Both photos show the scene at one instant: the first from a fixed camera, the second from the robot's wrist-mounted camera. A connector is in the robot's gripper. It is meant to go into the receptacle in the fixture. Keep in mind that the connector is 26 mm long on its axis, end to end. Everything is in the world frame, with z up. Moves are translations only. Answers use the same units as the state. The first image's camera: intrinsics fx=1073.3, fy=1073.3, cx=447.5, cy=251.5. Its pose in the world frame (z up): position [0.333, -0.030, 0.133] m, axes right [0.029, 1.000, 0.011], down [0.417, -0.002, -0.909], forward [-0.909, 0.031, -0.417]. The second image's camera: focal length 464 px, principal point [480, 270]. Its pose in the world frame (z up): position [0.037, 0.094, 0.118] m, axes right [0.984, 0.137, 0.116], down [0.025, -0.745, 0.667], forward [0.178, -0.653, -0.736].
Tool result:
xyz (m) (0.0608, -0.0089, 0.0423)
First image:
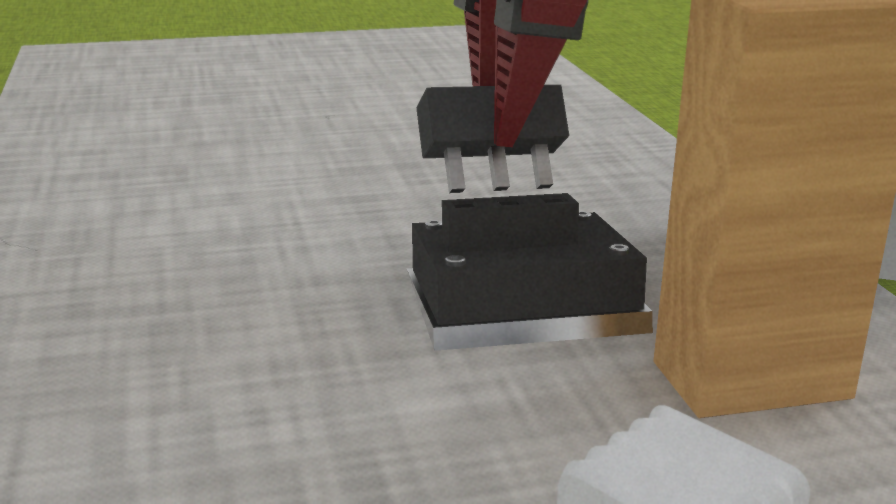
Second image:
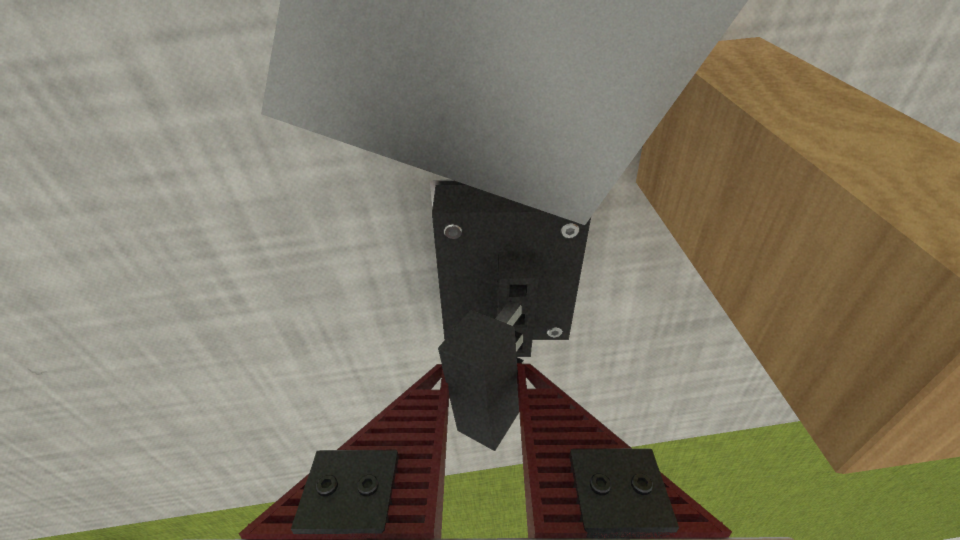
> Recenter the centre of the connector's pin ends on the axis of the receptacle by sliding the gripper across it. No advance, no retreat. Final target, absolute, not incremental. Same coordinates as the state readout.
(0.0603, -0.0066, 0.0423)
